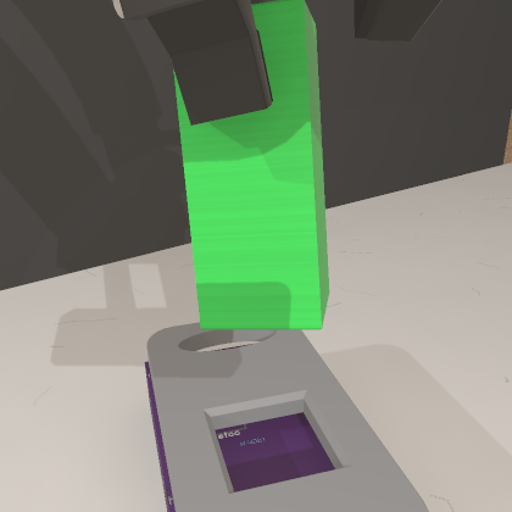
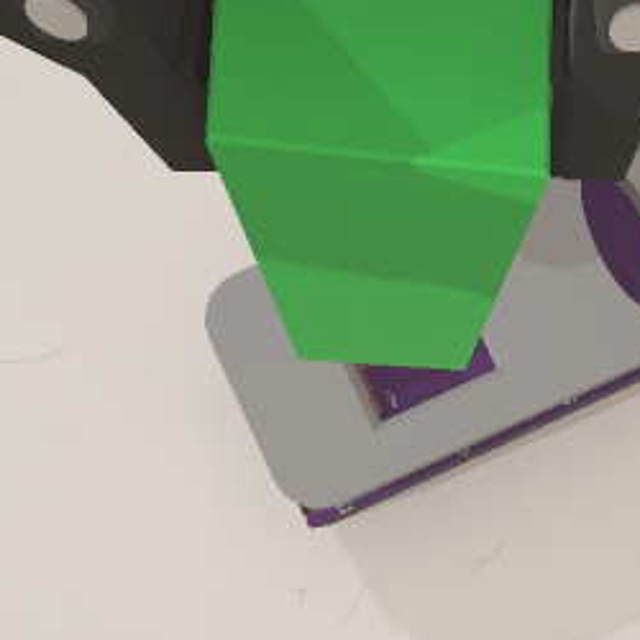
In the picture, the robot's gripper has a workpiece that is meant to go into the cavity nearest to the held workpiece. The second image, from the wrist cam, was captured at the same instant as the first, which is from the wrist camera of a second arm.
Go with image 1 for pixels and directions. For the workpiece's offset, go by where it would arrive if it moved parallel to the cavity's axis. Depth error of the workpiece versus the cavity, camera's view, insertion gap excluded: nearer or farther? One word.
farther

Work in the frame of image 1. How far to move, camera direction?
2 mm toward the camera.

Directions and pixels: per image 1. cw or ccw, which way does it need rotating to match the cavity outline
ccw

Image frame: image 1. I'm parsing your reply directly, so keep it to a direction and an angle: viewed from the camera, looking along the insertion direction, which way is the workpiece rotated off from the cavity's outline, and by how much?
clockwise 26.5°

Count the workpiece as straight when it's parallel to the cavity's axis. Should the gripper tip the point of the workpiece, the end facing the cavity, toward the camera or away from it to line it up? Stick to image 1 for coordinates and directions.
Away from it

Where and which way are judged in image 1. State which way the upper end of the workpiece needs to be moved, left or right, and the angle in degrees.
Right, 3.3 degrees

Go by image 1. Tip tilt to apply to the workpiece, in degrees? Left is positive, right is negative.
+3.3°

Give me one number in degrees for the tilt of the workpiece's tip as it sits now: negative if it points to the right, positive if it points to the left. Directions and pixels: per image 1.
-3.3°
